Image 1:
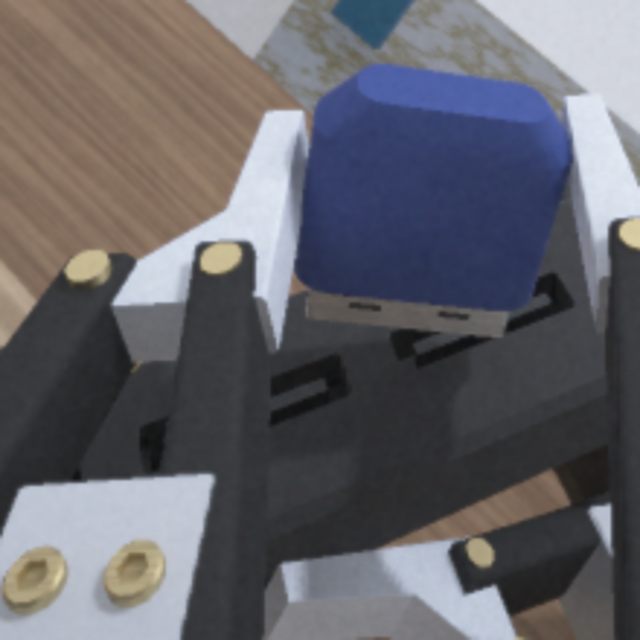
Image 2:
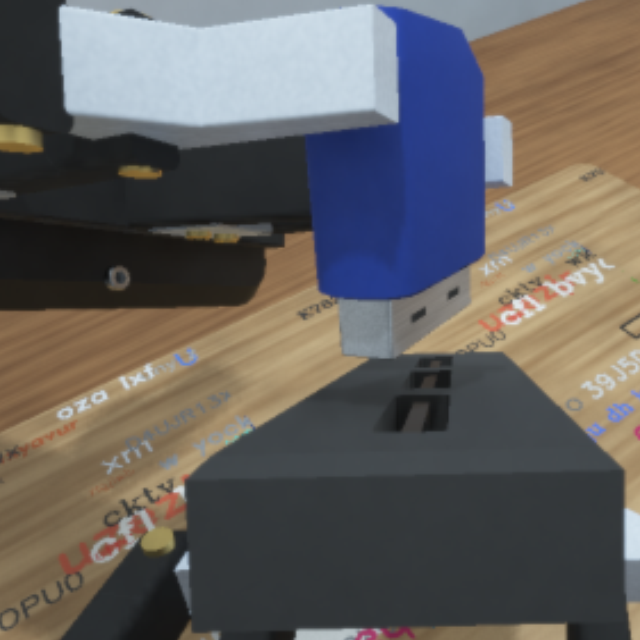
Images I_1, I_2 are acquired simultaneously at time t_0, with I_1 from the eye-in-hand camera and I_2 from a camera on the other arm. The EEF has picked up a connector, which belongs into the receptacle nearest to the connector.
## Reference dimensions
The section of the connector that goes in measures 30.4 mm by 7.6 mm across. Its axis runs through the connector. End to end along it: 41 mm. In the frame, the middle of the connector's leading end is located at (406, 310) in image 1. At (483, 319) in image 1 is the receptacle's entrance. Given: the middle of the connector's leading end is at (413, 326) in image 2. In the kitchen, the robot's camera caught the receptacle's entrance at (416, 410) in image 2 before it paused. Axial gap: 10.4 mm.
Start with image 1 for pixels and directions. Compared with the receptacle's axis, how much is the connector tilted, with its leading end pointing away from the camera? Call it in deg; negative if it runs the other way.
-4
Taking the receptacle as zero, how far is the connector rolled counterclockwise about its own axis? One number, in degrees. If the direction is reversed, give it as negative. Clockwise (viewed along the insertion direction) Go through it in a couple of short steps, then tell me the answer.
Across its leading end, its midline runs from (307, 300) to (501, 319)
Matched to the receptacle, that would run from (309, 328) to (493, 293)
So it's rolled about 21° clockwise
Answer: -21
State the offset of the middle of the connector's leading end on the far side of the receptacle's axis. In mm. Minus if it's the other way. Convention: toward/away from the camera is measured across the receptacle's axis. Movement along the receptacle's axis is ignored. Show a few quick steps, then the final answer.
Image 1: leading end at (406, 310), receptacle at (483, 319)
Image 2: leading end at (413, 326), receptacle at (416, 410)
Let g be the gap along the axis, d the offset away from image 1's camera, and s the offset to the right in image 1
s ≈ -12.3 mm
In image 1 it looks 2.0 mm out along the axis: 0.61 g + 0.79 d + 0.05 s = 2.0
In image 2 it looks 12.2 mm out along the axis: 0.99 g - 0.05 d - 0.14 s = 12.2
Solving: g = 10.3 mm, d = -4.7 mm
Answer: -4.7
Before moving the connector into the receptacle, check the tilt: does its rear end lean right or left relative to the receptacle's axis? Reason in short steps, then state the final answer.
Leading end at (406, 310)
30 mm back along its center line: (440, 155)
If it were straight, that would be at (389, 166)
The difference has a component of 51.2 px right
At about 7.24 px/mm, that's 51.2 / 7.24 = 7.1 mm
Its rear end leans asin(7.1 / 30) = 14° that way, so its leading end points left
Answer: Right
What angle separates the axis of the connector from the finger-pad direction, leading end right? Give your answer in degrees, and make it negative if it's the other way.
-13
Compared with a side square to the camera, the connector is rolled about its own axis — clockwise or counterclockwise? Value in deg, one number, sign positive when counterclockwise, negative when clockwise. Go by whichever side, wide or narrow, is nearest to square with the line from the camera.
8
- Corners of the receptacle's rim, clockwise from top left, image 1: (387, 333), (555, 270), (577, 306), (403, 374)
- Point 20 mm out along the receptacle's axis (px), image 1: (479, 235)
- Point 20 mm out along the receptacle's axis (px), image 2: (412, 254)
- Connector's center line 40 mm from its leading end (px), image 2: (400, 28)
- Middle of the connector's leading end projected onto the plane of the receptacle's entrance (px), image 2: (415, 397)
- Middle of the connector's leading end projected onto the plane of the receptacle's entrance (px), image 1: (411, 352)
